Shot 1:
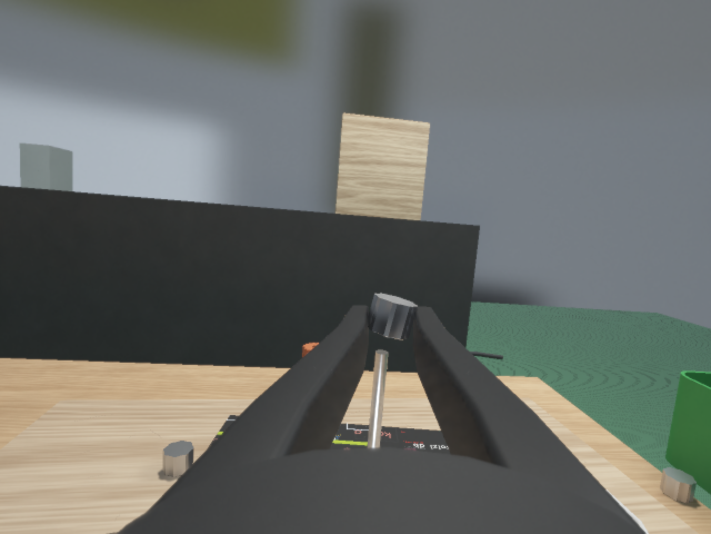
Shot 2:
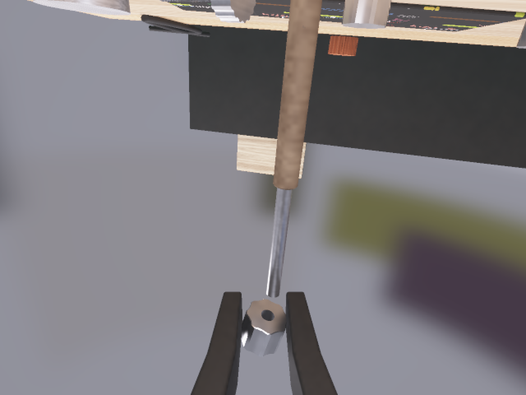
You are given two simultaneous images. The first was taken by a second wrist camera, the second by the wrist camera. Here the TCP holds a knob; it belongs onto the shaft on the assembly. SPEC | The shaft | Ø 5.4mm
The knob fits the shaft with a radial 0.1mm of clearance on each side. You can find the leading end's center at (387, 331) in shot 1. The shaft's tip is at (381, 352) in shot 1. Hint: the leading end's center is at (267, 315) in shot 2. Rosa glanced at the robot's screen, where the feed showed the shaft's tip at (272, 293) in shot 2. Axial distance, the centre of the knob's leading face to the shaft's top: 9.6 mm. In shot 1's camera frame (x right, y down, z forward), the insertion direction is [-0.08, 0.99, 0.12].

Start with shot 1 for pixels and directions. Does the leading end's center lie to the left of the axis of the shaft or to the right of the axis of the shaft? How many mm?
right, 1.3 mm

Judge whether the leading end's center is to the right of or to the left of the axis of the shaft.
right

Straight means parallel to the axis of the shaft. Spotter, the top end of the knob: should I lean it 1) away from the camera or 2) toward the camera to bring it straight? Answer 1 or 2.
2

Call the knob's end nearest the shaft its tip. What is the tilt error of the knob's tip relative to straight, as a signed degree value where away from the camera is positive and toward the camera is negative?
-3°

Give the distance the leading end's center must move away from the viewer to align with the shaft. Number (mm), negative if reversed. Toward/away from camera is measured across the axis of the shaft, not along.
2.4
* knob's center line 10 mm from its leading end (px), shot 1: (393, 308)
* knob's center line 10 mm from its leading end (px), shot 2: (261, 331)
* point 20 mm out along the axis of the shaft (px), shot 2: (268, 329)
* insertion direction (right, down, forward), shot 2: [0.08, -0.91, -0.41]
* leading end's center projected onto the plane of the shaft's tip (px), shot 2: (269, 297)
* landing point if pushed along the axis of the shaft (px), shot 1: (385, 354)

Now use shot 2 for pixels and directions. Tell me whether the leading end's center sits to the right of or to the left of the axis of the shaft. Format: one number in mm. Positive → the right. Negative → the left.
-1.1

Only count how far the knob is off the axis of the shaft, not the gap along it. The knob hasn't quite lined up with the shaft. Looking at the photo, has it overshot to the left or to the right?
It has overshot to the left.

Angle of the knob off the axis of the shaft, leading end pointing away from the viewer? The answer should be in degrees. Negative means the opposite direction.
-2
